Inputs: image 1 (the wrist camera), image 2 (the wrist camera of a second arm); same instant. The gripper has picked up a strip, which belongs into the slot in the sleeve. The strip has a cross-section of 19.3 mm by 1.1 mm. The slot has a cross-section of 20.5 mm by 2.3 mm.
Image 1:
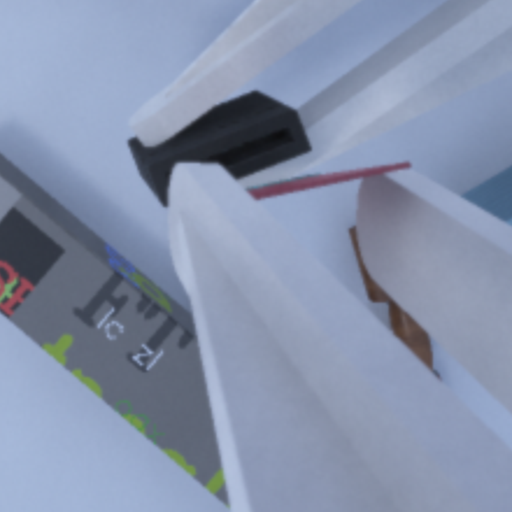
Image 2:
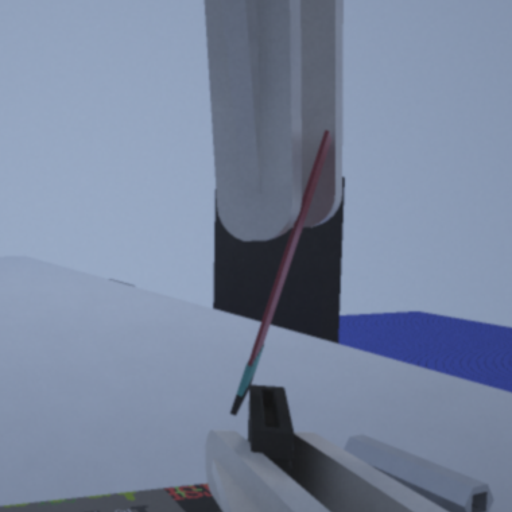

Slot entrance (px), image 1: (229, 158)
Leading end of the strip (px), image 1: (246, 191)
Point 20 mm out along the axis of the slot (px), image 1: (265, 187)
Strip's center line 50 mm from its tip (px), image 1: (317, 183)
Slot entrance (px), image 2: (269, 406)
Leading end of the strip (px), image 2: (240, 399)
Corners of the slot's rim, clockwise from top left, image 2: (261, 389), (273, 389), (278, 427), (265, 425)
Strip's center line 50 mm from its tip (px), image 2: (323, 150)
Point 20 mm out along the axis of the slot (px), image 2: (273, 307)
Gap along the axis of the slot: 1.1 mm
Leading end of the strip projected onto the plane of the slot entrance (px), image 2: (240, 404)
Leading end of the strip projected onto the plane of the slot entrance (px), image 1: (244, 190)

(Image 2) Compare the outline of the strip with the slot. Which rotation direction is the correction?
Counterclockwise

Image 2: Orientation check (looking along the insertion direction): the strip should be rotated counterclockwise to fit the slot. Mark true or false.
True

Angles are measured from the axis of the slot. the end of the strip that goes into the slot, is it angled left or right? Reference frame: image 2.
left

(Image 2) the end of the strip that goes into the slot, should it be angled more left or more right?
right

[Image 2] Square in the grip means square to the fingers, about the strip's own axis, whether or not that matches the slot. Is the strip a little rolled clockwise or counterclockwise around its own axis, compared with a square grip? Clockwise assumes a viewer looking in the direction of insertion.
Counterclockwise
